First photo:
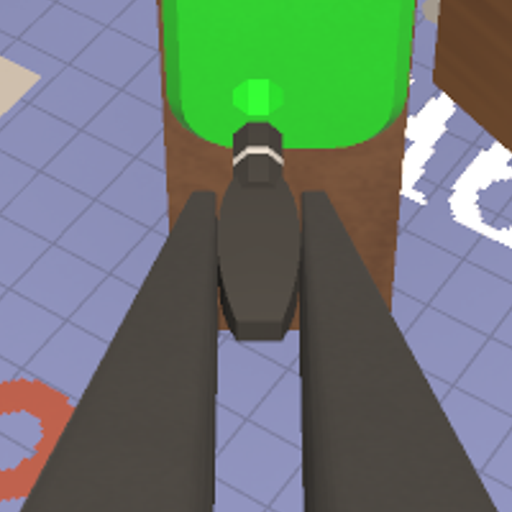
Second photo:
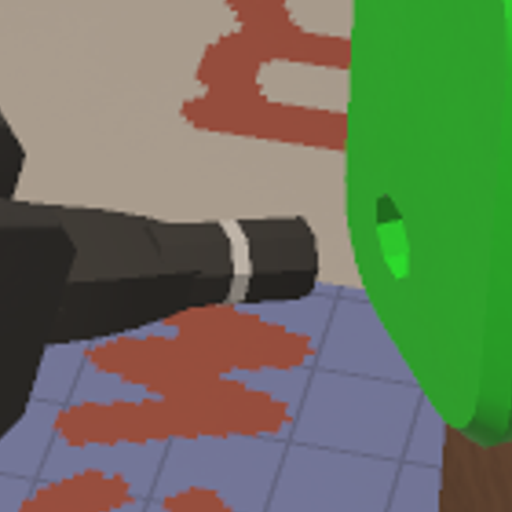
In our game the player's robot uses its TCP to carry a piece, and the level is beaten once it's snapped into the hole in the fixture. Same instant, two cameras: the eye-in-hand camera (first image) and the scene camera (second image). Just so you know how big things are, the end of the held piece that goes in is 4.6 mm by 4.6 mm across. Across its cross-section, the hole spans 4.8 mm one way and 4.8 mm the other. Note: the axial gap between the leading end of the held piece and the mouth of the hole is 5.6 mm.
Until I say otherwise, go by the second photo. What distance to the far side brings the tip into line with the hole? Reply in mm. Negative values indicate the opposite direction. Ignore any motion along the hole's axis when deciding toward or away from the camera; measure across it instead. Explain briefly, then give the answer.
The second photo: tip at (301, 258), hole at (392, 236)
The first photo: tip at (257, 140), hole at (258, 97)
Let g be the gap along the axis, d the offset away from the second photo's camera, and s the offset downward in the second photo
s ≈ 0.0 mm
In the second photo it looks 5.3 mm out along the axis: 0.95 g + 0.32 d = 5.3
In the first photo it looks 0.0 mm across the axis (right is positive): -0.75 d + 0.67 s = 0.0
Solving: g = 5.6 mm, d = 0.0 mm
=> 0.0

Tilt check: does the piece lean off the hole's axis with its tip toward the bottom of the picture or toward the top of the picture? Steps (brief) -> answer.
Tip at (301, 258)
10 mm back along its center line: (141, 268)
If it were straight, that would be at (138, 296)
The difference has a component of 26.2 px toward the top of the picture
At about 17.71 px/mm, that's 26.2 / 17.71 = 1.5 mm
Its tail end leans asin(1.5 / 10) = 9° that way, so its tip points toward the bottom of the picture
=> Down

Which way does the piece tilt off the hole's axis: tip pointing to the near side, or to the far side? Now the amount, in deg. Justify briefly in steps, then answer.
If it were straight, the piece would be seen about 73° from end-on
It's seen about 65° from end-on
Its tail end leans 73 - 65 = 8° to the near side, so its tip points to the far side
=> 8° to the far side
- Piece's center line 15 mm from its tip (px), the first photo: (258, 239)
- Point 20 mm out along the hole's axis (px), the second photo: (65, 312)
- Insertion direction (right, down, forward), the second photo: [0.94, -0.24, 0.22]
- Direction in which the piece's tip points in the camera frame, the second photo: [0.93, -0.10, 0.37]
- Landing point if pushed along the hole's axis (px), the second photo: (392, 237)
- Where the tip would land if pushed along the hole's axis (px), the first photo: (257, 97)

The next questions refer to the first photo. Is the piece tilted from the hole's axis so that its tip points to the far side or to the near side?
Far side

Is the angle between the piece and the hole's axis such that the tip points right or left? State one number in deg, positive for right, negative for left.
0
